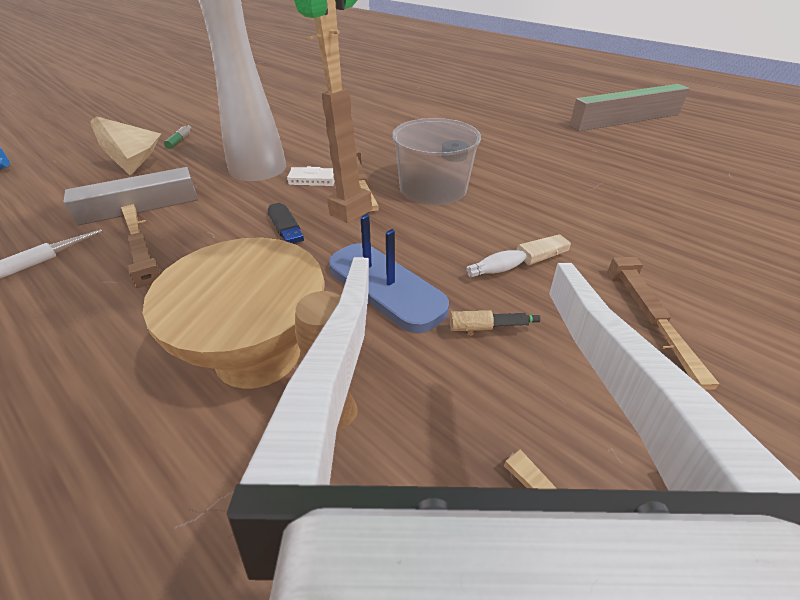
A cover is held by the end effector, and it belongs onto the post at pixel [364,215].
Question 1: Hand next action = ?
Tilt the cover's top 2.7° to the right and 2.1° toward the viewer, pivoting on its bottom. Turn it 4.3° clockwise, as seen from its top. Shift the cover 6.5 mm to the right and 43.7 mm away from the viewer. Then push it straight on.
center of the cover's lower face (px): (351, 212)
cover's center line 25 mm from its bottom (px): (343, 155)
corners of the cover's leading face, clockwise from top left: (328, 215), (354, 201), (373, 209), (347, 224)
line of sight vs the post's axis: 58.6°
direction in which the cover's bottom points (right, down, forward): [0.05, 0.76, 0.64]
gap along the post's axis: 28.7 mm
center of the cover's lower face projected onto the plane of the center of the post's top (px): (355, 265)
